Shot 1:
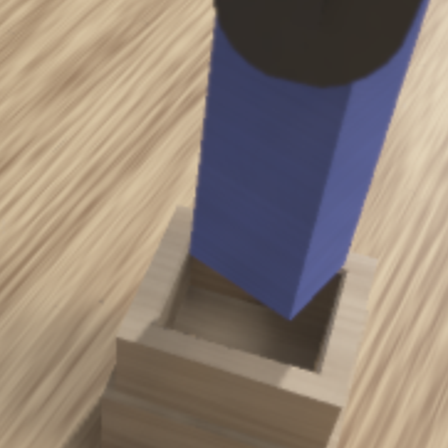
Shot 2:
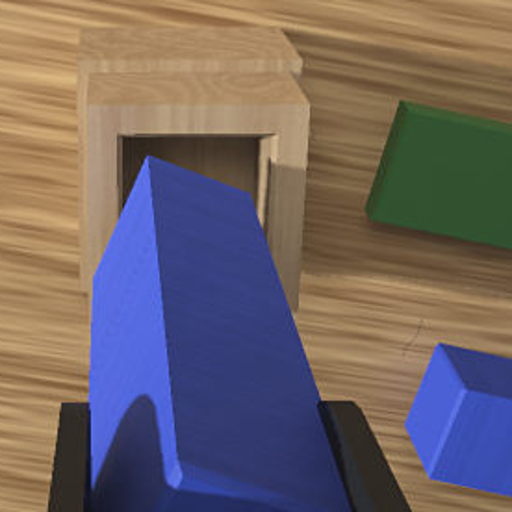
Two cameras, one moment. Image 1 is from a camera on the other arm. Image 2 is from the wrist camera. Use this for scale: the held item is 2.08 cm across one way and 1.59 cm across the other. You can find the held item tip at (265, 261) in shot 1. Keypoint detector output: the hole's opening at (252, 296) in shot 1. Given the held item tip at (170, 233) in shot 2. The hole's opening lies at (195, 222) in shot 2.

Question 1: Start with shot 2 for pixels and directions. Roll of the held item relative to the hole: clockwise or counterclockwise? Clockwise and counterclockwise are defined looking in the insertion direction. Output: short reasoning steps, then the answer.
Across its leading end, its midline runs from (124, 216) to (215, 250)
Matched to the hole, that would run from (120, 234) to (220, 233)
So it's rolled about 22° clockwise
Answer: Clockwise
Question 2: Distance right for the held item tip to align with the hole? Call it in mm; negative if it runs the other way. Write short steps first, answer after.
Leading end at (170, 233), hole at (195, 222)
Gap along the axis ≈ 5.0 mm
Pushed straight in, it lands at (168, 218)
Its miss has a component of 26.3 px left
Scale that way ≈ 6.65 px/mm
Offset = 26.3 / 6.65 = 4.0 mm
Answer: 4.0
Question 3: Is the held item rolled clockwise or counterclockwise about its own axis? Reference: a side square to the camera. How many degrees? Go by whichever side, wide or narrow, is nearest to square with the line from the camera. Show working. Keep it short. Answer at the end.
Across its leading end, its midline runs from (124, 216) to (215, 250)
Square to the camera, that would run from (120, 240) to (219, 227)
So it's rolled about 30° clockwise
Answer: Clockwise, 30°
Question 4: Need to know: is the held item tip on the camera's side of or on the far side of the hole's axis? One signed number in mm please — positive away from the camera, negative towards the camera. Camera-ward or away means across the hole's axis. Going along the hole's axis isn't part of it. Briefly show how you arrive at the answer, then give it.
Shot 2: leading end at (170, 233), hole at (195, 222)
Shot 1: leading end at (265, 261), hole at (252, 296)
Let g be the gap along the axis, d the offset away from shot 2's camera, and s the offset to the right in shot 2
s ≈ -3.9 mm
In shot 2 it looks 0.9 mm out along the axis: 0.44 g + 0.9 d + 0.03 s = 0.9
In shot 1 it looks 6.3 mm out along the axis: 0.63 g - 0.05 d - 0.78 s = 6.3
Solving: g = 5.1 mm, d = -1.3 mm
Answer: -1.3
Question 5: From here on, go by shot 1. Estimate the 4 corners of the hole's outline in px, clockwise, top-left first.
(195, 230), (343, 271), (316, 370), (156, 322)
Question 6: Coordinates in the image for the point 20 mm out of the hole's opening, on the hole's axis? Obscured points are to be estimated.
(268, 216)
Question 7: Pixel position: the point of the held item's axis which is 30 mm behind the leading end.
(294, 126)
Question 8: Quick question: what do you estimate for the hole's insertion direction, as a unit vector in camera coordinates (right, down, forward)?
[-0.01, 0.65, 0.76]
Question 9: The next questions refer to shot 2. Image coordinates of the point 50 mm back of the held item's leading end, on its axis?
(202, 473)
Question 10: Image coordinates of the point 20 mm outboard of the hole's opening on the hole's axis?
(208, 290)
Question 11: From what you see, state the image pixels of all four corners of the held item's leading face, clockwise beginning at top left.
(149, 158), (243, 193), (189, 305), (99, 272)
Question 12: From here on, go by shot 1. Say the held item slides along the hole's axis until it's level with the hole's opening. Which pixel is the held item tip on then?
(261, 280)
